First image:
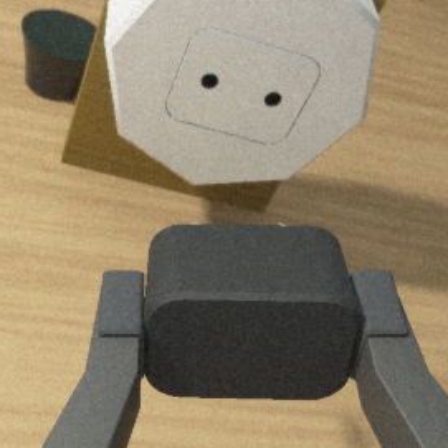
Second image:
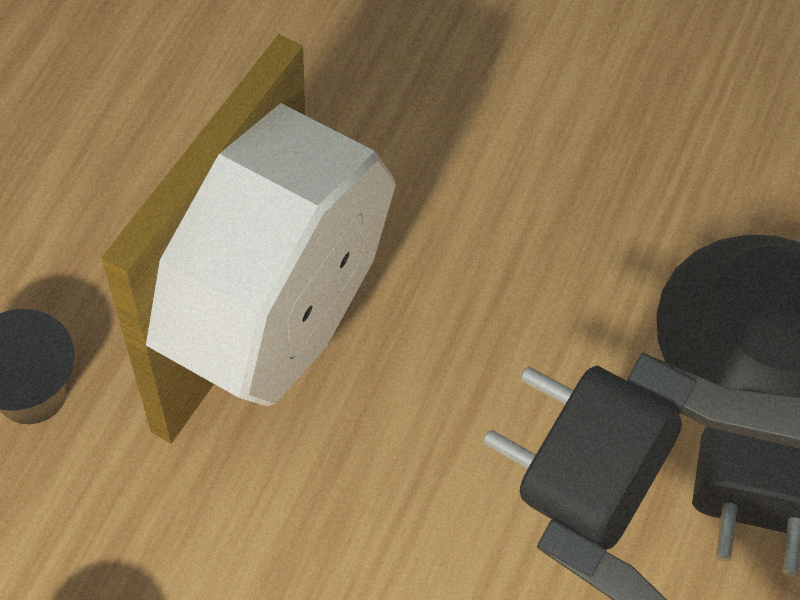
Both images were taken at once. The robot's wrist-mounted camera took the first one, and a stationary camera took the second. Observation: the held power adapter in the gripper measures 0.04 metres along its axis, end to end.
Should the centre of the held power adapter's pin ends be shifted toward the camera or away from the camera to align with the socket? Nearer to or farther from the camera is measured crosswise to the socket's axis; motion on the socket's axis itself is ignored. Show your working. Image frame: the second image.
The second image: tip at (505, 404), socket at (326, 286)
The first image: tip at (237, 230), socket at (241, 90)
Let g be the gap along the axis, d the offset away from the second image's camera, and s the offset downward in the second image
s ≈ 4.9 mm
In the second image it looks 55.0 mm out along the axis: 0.97 g + 0.25 d = 55.0
In the first image it looks 30.0 mm out along the axis: 0.56 g + 0.83 d - 0.07 s = 30.0
Solving: g = 57.2 mm, d = -2.1 mm
Answer: away
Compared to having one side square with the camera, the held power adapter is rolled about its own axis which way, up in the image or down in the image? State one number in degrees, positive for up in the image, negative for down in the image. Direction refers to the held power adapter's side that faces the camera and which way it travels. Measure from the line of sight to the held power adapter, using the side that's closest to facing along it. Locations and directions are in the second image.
6
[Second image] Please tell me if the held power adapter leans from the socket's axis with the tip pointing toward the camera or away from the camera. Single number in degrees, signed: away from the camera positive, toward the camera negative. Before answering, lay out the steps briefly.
If it were straight, the held power adapter would be seen about 84° from end-on
It's seen about 73° from end-on
Its rear end leans 84 - 73 = 11° toward the camera, so its tip points away from the camera
Answer: 11
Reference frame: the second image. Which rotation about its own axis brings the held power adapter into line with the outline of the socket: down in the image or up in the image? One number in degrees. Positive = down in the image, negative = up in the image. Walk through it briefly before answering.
Across its tip, its midline runs from (482, 443) to (528, 366)
Matched to the socket, that would run from (480, 438) to (529, 371)
So it's rolled about 18° down in the image
Answer: -18
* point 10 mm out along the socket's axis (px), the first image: (244, 111)
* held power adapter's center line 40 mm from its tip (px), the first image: (249, 351)
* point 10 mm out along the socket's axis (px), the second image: (358, 303)
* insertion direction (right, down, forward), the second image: [-0.86, -0.46, 0.21]
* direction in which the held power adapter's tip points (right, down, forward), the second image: [-0.81, -0.44, 0.39]
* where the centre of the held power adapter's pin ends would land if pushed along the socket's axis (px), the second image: (315, 302)
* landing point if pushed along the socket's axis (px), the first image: (223, 86)
